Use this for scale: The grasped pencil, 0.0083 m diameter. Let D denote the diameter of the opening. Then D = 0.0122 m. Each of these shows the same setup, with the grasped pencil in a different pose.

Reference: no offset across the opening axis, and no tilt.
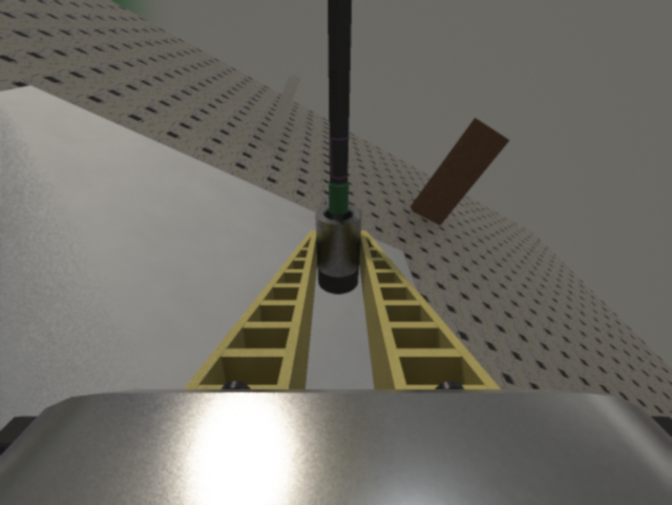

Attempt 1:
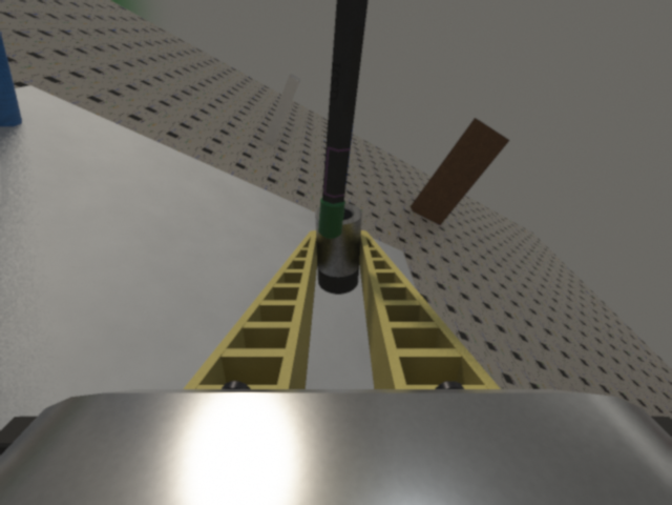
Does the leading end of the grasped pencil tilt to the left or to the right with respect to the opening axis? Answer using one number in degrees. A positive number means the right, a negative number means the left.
-5

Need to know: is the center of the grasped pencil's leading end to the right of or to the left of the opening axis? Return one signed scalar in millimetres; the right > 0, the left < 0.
-3.4

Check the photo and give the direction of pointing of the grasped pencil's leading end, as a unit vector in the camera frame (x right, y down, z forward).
[-0.09, 0.80, 0.60]

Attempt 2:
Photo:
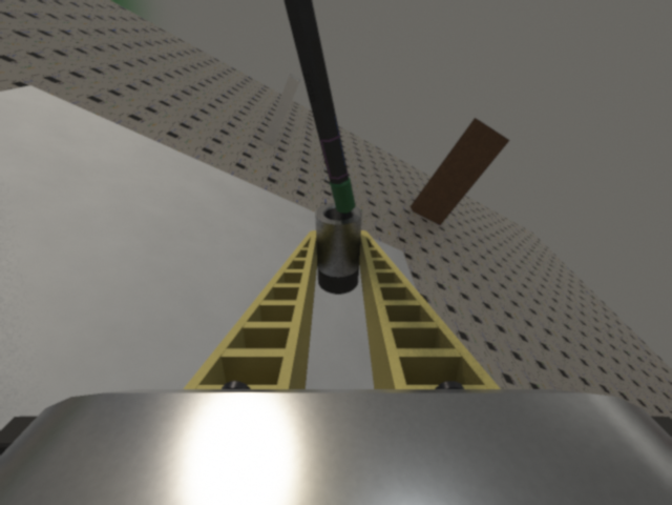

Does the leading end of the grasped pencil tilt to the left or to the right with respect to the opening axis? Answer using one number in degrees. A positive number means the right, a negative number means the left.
12

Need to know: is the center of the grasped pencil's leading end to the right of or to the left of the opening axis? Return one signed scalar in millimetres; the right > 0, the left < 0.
3.2

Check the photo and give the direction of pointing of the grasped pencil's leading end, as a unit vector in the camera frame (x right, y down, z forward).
[0.21, 0.73, 0.65]

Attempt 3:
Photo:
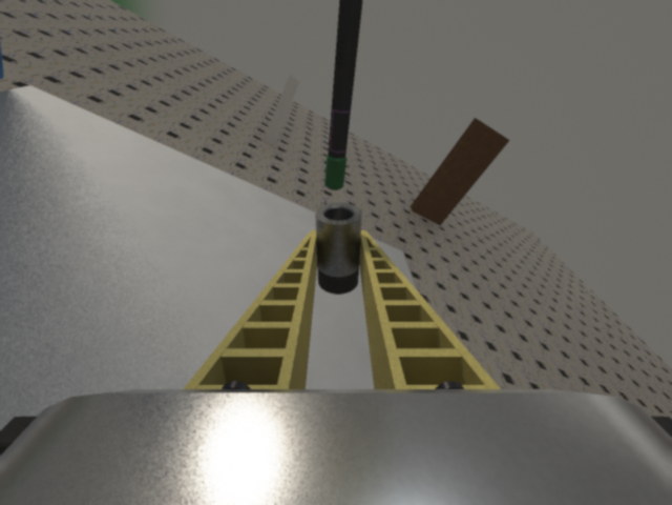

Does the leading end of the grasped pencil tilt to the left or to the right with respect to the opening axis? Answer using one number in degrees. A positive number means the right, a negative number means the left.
-5

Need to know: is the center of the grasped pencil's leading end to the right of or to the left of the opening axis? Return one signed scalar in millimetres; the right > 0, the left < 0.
-2.0

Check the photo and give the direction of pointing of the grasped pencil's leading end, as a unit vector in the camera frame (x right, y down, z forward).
[-0.09, 0.80, 0.60]

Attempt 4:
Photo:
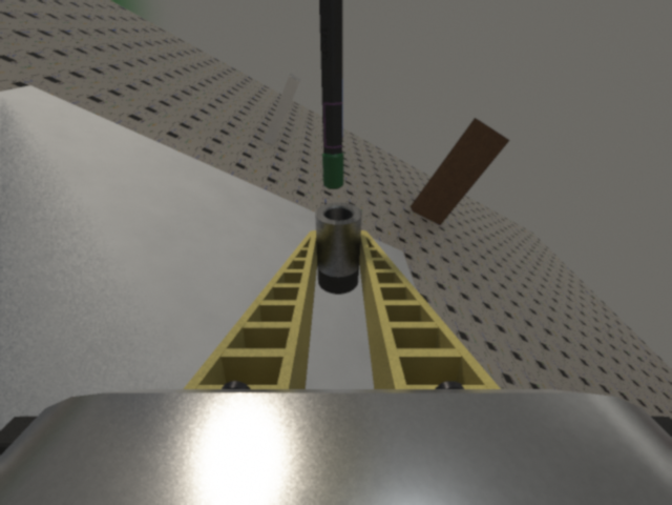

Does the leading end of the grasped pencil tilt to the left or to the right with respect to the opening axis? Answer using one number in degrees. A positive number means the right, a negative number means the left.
0

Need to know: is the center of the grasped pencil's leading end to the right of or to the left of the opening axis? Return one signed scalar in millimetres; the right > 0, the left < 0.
-2.1

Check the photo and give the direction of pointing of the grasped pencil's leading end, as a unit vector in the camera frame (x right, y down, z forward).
[0.01, 0.84, 0.54]
